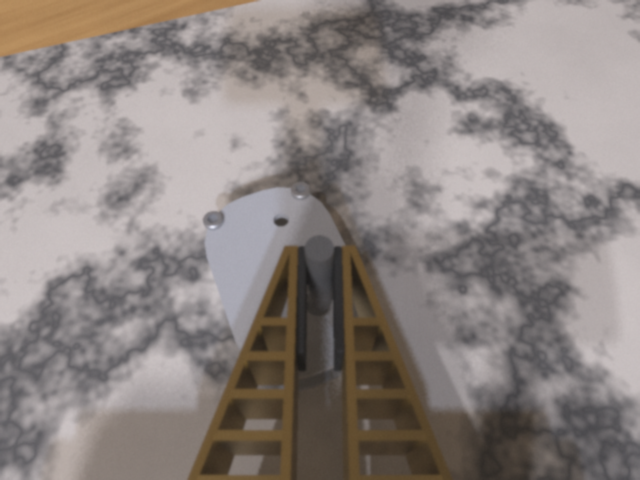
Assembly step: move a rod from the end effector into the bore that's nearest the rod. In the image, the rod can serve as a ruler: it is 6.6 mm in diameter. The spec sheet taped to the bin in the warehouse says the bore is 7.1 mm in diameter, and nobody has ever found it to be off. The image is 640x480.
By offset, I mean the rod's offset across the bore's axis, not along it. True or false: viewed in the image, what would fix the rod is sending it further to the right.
False
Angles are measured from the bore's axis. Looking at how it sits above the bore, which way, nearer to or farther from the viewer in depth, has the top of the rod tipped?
Toward the viewer
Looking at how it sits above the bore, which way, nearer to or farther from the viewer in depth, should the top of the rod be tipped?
Away from the viewer
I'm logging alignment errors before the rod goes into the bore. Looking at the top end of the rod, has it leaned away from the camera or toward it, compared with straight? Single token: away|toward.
toward
